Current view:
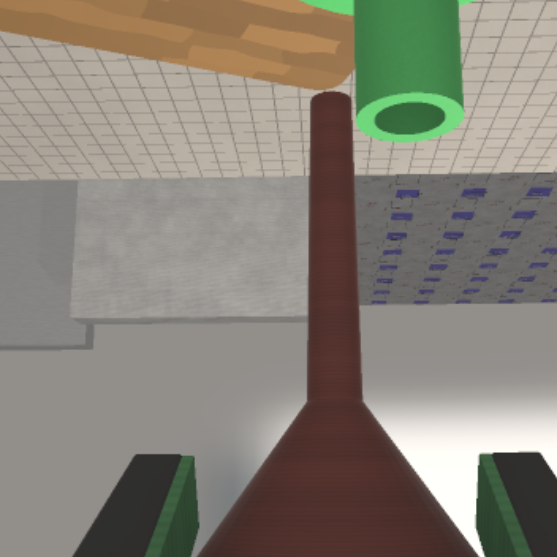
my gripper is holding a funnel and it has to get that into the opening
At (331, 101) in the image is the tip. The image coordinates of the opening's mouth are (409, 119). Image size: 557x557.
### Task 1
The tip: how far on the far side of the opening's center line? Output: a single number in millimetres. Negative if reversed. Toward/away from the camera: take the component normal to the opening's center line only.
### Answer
-12.1
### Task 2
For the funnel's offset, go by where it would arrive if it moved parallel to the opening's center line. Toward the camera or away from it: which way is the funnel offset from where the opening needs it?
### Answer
Toward
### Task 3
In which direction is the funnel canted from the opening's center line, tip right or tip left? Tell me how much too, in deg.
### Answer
0°
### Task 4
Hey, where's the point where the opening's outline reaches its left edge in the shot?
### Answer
(374, 120)
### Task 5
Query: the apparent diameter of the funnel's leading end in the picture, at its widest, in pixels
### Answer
41 px
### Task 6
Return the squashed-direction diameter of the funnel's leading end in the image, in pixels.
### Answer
20 px
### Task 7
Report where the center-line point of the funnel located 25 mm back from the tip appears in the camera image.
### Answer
(332, 254)
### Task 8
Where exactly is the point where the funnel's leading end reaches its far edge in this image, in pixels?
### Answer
(332, 111)
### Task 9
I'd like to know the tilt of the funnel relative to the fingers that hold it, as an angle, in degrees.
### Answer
59°
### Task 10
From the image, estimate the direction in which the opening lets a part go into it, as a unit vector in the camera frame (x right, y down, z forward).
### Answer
[0.00, -0.98, 0.22]
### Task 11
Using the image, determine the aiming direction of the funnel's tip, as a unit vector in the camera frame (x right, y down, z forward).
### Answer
[0.00, -0.98, 0.22]
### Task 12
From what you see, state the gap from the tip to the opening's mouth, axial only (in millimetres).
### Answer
2.3 mm
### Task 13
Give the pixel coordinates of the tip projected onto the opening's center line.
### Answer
(410, 131)
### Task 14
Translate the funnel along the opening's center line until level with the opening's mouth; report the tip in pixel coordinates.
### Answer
(330, 87)
